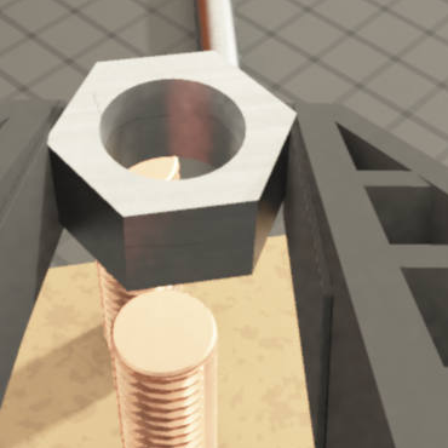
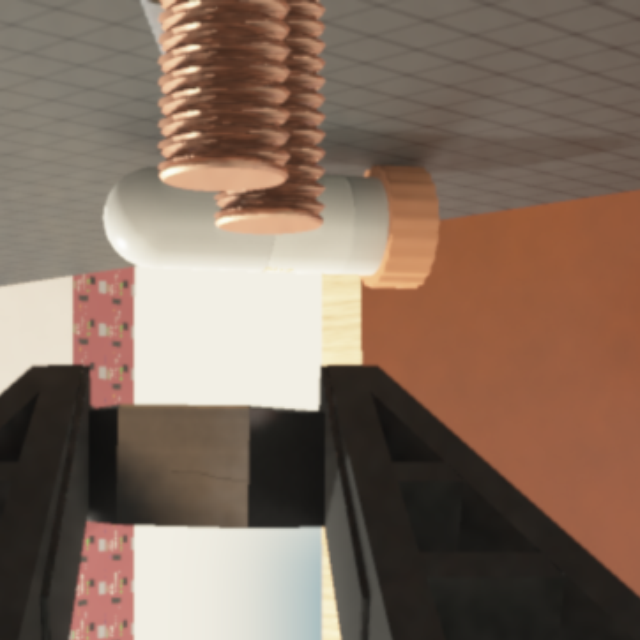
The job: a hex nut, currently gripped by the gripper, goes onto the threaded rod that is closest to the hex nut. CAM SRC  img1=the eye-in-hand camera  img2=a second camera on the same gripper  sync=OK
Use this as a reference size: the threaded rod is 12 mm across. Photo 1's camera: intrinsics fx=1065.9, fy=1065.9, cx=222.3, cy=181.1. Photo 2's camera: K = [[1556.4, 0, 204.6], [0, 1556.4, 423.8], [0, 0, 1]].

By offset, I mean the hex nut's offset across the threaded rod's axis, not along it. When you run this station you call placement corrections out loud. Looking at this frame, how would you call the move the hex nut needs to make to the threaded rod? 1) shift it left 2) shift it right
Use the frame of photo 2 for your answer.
2
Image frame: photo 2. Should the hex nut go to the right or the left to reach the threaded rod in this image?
The right
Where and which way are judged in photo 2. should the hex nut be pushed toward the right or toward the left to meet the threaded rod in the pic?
toward the right
